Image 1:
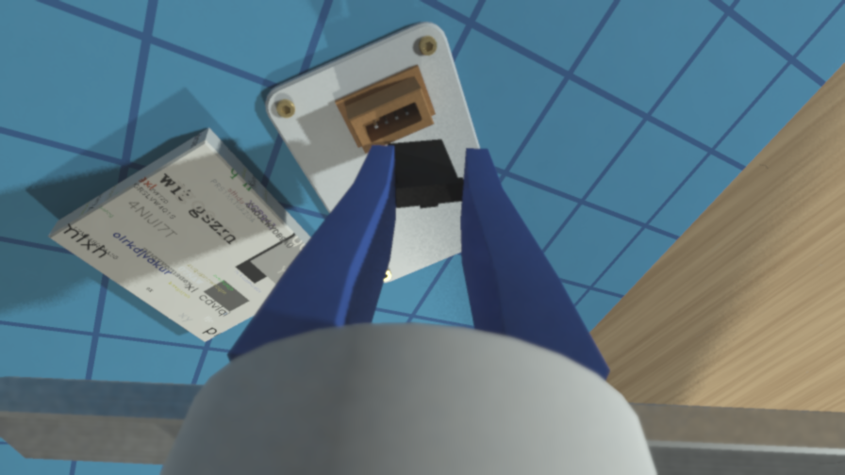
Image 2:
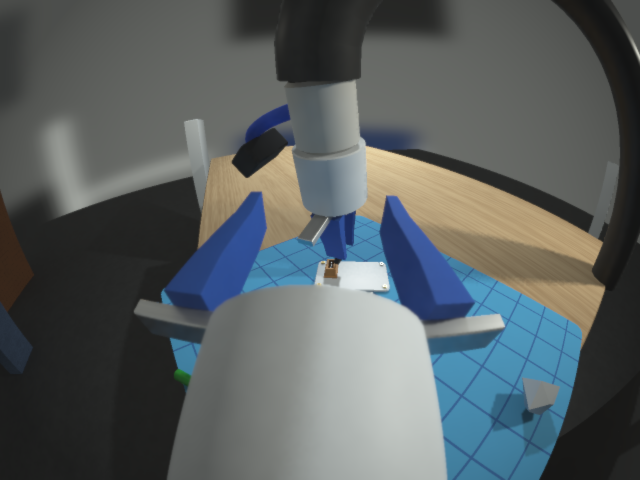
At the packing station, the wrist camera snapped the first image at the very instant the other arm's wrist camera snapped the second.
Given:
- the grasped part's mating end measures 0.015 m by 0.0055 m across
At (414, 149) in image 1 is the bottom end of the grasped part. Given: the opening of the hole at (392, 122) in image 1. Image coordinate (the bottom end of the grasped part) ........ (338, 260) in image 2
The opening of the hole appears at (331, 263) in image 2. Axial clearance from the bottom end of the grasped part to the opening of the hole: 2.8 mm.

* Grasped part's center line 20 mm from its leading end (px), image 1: (430, 194)
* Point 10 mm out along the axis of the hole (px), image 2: (331, 256)
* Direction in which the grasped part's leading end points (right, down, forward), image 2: [-0.03, 0.84, 0.54]
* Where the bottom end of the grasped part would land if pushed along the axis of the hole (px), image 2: (338, 262)
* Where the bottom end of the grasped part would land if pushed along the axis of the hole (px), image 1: (412, 144)

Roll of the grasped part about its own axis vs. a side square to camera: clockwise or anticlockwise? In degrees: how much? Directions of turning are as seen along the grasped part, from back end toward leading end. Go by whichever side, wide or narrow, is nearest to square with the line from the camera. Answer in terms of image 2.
Hard to tell from this view: probably between 37 degrees clockwise and 6 degrees clockwise. A closer look or another angle would help.

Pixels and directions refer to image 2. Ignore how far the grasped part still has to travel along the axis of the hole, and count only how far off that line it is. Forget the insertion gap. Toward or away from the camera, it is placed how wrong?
Too far away from the camera

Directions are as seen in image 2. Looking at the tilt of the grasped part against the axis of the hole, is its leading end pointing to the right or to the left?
Left

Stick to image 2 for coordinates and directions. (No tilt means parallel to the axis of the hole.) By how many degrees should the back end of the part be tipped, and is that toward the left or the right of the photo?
4°, toward the left.

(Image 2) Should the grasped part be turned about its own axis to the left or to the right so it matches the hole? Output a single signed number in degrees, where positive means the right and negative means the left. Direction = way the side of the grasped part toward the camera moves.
20

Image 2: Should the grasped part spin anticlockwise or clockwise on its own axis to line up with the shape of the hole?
Anticlockwise

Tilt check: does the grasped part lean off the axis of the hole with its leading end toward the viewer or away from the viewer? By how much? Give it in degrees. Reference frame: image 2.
Away, 3 degrees

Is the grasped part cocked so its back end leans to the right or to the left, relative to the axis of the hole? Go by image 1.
Left

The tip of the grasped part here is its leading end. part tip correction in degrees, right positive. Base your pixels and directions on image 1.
-3

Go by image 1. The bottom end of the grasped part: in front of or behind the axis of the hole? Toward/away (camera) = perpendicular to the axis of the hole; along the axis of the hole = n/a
Behind

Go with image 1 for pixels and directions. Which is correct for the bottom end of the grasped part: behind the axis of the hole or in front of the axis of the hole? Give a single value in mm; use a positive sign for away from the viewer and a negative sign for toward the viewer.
8
